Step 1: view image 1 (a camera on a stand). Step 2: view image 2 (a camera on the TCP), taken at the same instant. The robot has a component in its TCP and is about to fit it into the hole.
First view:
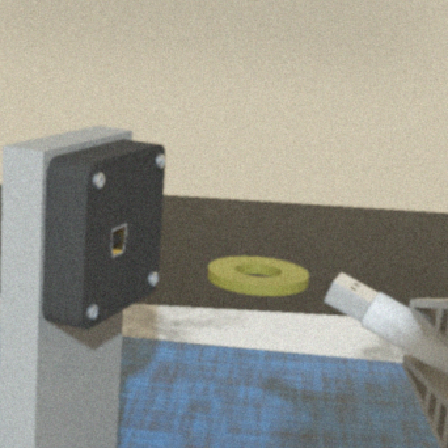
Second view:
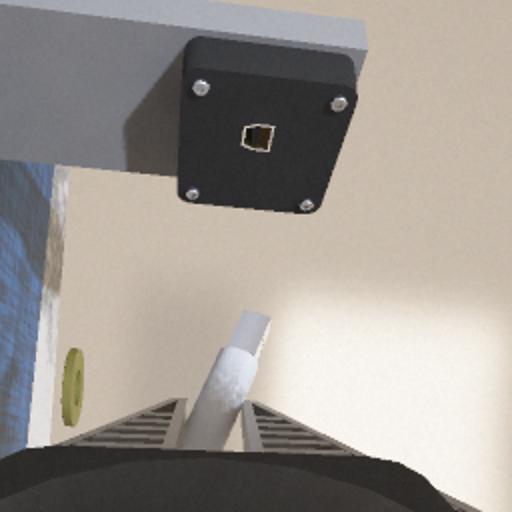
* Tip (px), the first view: (331, 287)
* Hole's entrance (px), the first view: (118, 240)
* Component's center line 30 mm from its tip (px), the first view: (427, 341)
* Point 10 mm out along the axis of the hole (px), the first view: (147, 246)
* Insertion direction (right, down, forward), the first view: [-0.92, -0.17, 0.36]
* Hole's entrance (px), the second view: (257, 137)
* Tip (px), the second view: (256, 320)
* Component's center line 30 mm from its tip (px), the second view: (211, 421)
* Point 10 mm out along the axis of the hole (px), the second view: (257, 161)
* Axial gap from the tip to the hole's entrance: 69.6 mm
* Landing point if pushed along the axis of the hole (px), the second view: (257, 125)
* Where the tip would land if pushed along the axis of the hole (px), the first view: (111, 246)

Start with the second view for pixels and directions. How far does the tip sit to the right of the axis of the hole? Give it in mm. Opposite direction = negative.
-0.1

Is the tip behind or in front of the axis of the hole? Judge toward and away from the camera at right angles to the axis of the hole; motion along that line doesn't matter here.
In front

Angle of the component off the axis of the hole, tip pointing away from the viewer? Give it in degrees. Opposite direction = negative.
+2

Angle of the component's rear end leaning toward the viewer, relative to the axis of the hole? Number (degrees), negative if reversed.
+2
